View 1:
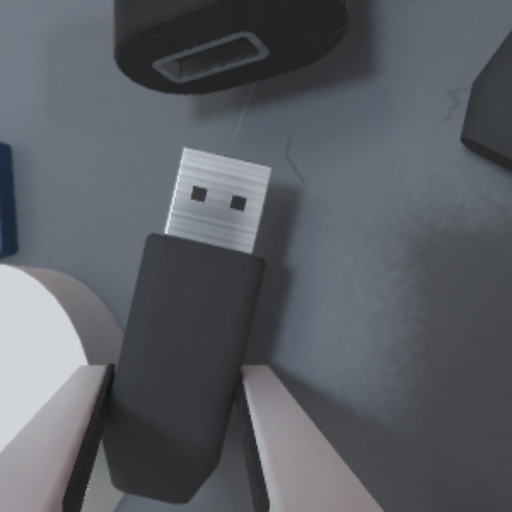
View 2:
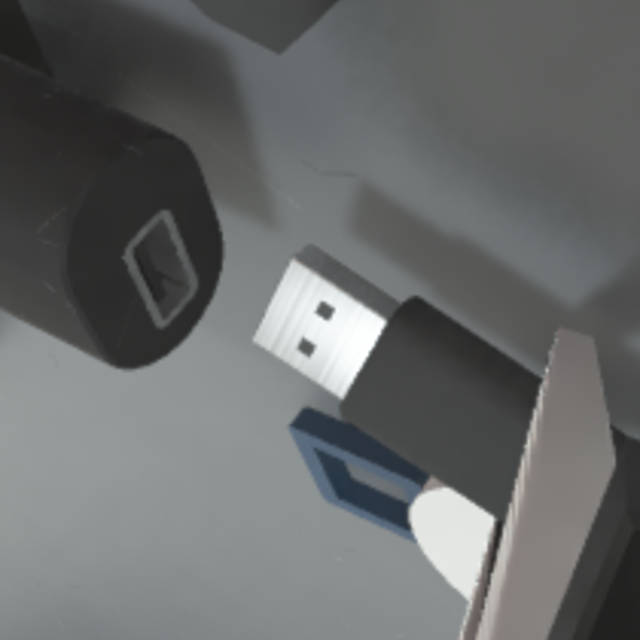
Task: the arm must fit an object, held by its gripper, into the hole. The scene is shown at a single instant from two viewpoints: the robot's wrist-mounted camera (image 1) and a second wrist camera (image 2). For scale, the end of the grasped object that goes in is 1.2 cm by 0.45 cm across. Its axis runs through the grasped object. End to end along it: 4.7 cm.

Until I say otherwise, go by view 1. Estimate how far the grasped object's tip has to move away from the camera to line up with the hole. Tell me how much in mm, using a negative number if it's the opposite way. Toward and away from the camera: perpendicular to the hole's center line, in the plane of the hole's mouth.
-3.2

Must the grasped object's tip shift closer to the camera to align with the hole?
yes

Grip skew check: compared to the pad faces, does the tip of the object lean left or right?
right

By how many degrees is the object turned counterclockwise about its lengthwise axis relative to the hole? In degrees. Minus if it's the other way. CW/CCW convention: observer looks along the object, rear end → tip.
-31

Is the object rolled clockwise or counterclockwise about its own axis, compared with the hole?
clockwise

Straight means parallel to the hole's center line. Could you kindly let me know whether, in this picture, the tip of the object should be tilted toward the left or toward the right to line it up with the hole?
The tip should be tilted toward the left.

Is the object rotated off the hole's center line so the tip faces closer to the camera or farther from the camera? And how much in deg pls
7° closer

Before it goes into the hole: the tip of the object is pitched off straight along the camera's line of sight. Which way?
Toward the lens
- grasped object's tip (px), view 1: [227, 158]
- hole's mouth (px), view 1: [209, 59]
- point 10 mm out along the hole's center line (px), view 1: [211, 133]
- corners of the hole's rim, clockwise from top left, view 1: [158, 64], [245, 35], [262, 54], [179, 79]
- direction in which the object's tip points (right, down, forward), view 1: [0.22, -0.97, -0.04]
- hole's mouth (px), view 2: [163, 270]
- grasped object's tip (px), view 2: [280, 291]
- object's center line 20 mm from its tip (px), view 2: [436, 395]
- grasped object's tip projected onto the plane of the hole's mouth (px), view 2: [184, 245]
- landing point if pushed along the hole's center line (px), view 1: [224, 70]

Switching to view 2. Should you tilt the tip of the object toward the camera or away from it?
away

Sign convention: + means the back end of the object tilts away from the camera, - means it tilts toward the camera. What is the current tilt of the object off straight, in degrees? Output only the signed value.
+14

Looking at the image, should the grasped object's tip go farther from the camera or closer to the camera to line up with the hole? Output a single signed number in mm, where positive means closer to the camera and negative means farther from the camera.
+1.4

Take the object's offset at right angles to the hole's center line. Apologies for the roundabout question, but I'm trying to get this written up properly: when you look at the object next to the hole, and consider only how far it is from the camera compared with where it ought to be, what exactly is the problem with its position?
It's too far from the camera
